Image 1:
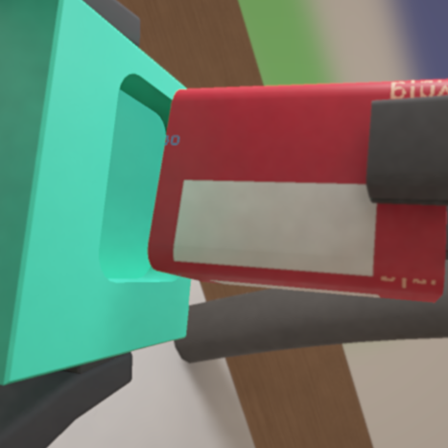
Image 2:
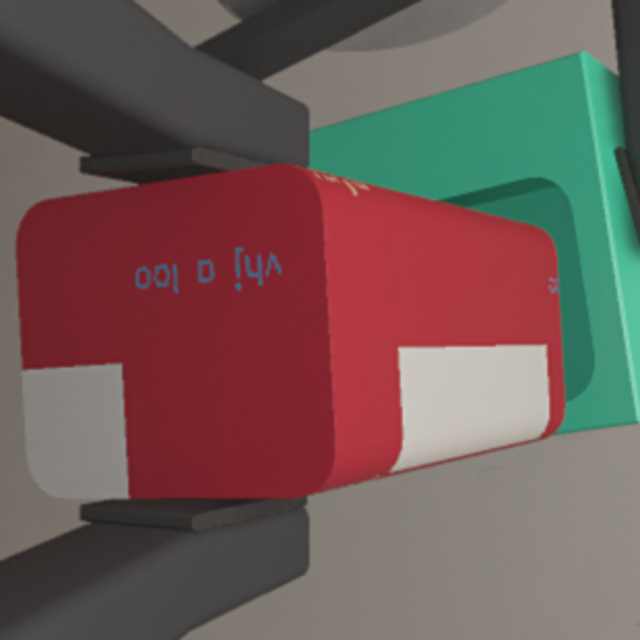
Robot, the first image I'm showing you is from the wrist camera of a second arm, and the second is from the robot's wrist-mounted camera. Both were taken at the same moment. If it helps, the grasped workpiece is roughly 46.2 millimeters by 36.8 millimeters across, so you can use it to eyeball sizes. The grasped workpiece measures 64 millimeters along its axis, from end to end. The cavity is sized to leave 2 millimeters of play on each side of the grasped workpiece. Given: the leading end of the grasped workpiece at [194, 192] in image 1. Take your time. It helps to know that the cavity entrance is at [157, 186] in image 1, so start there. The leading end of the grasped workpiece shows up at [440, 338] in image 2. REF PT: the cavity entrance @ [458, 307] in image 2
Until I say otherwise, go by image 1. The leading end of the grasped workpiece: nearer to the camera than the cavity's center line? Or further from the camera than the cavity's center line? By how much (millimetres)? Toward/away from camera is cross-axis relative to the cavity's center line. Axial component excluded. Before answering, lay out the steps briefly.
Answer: Image 1: leading end at [194, 192], cavity at [157, 186]
Image 2: leading end at [440, 338], cavity at [458, 307]
Let g be the gap along the axis, d the offset away from image 1's camera, and s the offset downward in image 1
s ≈ 1.2 mm
In image 1 it looks 9.7 mm out along the axis: 0.85 g + 0.52 d = 9.7
In image 2 it looks 5.8 mm across the axis (down is positive): 0.92 d + 0.39 s = 5.8
Solving: g = 7.9 mm, d = 5.8 mm
So: 5.8 mm further

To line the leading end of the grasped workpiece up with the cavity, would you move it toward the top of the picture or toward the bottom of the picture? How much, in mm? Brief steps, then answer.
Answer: Leading end at [194, 192], cavity at [157, 186]
Gap along the axis ≈ 7.9 mm
Pushed straight in, it lands at [168, 191]
Its miss has a component of 4.4 px toward the bottom of the picture
Scale that way ≈ 3.7 px/mm
Offset = 4.4 / 3.7 = 1.2 mm
So: 1.2 mm up

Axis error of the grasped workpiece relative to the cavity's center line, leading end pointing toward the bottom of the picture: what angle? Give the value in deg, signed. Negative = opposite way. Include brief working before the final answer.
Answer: Leading end at [194, 192]
30 mm back along its center line: [301, 195]
If it were straight, that would be at [301, 195]
The difference has a component of 0.1 px toward the bottom of the picture
At about 3.94 px/mm, that's 0.1 / 3.94 = 0.0 mm
Its rear end leans asin(0.0 / 30) = 0° that way
So: 0

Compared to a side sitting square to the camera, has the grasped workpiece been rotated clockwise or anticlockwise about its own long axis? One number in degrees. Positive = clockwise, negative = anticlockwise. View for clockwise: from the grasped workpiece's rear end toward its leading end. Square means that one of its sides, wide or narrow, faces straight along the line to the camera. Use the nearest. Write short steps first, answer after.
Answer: Across its leading end, its midline runs from [181, 277] to [205, 113]
Square to the camera, that would run from [192, 276] to [196, 106]
So it's rolled about 15° clockwise
So: 15

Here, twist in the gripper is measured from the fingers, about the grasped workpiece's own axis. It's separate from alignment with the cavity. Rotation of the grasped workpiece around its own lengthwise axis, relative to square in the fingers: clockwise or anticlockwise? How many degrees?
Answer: 4 degrees anticlockwise

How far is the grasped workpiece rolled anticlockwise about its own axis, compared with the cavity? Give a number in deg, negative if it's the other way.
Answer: -6
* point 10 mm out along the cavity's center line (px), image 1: [191, 187]
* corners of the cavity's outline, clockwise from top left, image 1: [122, 62], [200, 120], [183, 281], [94, 282]
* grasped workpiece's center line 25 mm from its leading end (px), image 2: [357, 339]
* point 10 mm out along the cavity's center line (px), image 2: [430, 305]
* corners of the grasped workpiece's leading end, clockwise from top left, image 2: [325, 246], [555, 221], [567, 440], [336, 445]
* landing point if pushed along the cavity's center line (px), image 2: [462, 338]

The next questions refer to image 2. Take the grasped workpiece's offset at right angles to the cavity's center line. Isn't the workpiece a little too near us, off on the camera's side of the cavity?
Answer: Yes

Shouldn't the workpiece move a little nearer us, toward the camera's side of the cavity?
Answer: No
